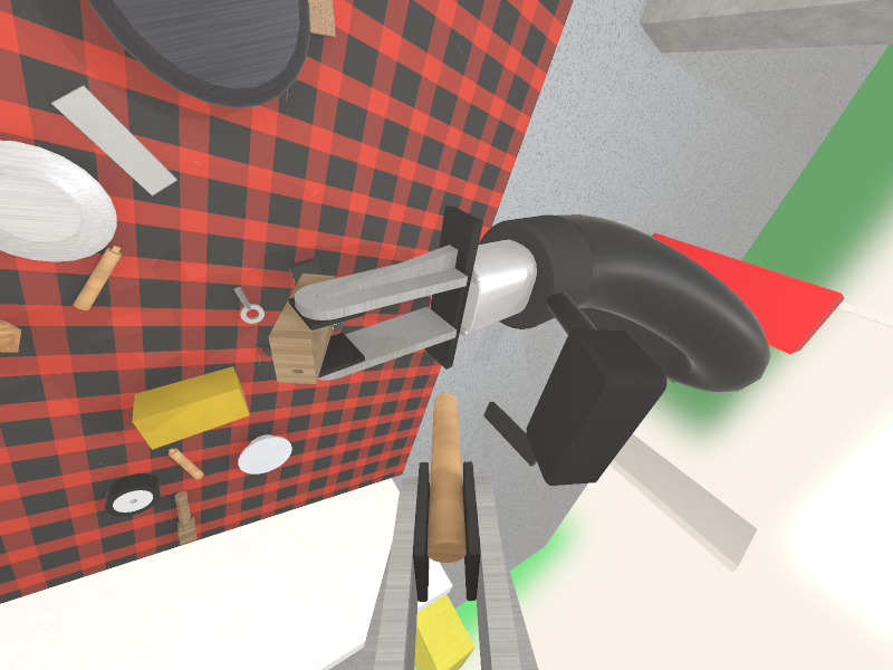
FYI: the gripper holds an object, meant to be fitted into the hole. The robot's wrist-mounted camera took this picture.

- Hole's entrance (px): (297, 371)
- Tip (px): (445, 393)
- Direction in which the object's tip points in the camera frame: [-0.02, -0.52, 0.85]
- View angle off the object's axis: 41°
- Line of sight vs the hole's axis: 45°
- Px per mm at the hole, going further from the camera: 1.8
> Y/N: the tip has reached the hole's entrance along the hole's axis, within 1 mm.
No
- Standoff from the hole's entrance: 13.7 mm
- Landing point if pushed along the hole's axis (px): (442, 369)
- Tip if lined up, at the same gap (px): (287, 397)
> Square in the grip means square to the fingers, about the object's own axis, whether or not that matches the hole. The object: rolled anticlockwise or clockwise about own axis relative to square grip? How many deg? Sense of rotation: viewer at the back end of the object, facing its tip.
Can't tell exactly from this view: probably between 27° clockwise and 8° anticlockwise. A closer look or another angle would help.
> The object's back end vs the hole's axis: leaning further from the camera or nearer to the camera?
Nearer
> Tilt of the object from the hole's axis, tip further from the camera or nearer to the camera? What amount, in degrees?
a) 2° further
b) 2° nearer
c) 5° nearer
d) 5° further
d
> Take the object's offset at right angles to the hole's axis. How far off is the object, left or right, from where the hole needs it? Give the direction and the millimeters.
57.2 mm right
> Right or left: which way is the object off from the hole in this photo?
It's off to the right.
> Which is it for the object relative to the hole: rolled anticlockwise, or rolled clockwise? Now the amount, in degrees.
Can't tell exactly from this view: somewhere between 17° clockwise and 19° anticlockwise. I'd look again from closer, or from another side.
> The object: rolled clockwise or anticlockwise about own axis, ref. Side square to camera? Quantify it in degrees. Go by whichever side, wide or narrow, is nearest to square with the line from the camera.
Hard to tell from this view: probably between 22° clockwise and 13° anticlockwise. I'd look again from closer, or from another side.
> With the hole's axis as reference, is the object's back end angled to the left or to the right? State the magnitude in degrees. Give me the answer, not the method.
6° left
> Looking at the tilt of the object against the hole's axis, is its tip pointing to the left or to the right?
Right
